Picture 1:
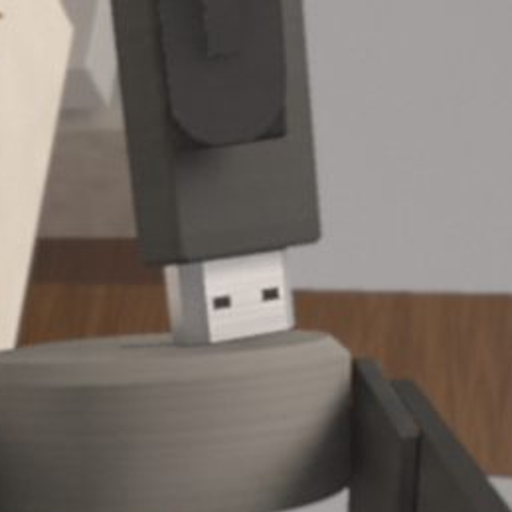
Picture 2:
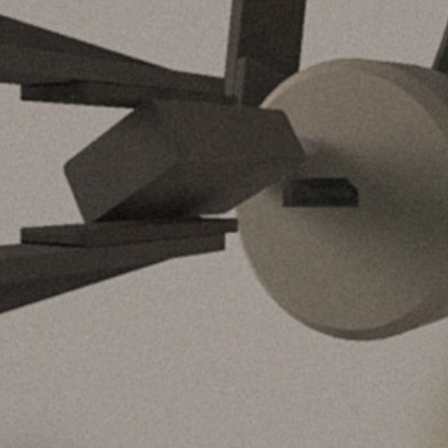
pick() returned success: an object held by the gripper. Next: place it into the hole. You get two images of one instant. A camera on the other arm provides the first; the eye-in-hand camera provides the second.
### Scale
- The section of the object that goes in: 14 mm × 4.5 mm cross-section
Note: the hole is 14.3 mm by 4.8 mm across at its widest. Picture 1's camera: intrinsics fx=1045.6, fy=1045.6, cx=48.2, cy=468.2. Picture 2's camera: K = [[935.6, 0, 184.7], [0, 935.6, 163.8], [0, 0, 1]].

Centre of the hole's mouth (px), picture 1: (180, 343)
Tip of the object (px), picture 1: (238, 337)
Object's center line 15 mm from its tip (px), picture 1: (225, 198)
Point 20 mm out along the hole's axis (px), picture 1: (171, 165)
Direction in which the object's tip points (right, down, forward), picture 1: [0.13, 0.97, 0.20]
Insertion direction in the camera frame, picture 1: [0.07, 0.98, 0.18]
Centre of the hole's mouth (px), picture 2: (318, 192)
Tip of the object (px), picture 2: (282, 163)
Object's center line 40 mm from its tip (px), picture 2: (123, 162)
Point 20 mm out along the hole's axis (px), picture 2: (243, 200)
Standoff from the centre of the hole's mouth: 0.6 mm
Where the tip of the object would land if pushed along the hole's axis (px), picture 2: (284, 163)
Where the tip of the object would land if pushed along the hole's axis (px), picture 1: (239, 343)
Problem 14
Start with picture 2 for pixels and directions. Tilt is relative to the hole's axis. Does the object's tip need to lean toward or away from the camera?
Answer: It needs to lean toward the camera.
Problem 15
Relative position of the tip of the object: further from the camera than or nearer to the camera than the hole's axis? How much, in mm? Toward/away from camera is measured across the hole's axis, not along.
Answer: Further, 6.1 mm
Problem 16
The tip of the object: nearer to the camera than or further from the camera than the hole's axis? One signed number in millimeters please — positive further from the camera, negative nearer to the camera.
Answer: 6.1
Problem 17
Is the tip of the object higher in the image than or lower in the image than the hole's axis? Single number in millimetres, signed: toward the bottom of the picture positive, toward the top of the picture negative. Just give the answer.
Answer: -5.2
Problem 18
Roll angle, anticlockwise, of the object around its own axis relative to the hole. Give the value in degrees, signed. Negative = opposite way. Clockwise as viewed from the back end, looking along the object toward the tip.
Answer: 27.6
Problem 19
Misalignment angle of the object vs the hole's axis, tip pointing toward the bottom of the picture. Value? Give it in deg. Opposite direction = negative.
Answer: 1.5
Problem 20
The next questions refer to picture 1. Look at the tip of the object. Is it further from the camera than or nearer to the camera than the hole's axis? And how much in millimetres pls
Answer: Nearer, 4.6 mm
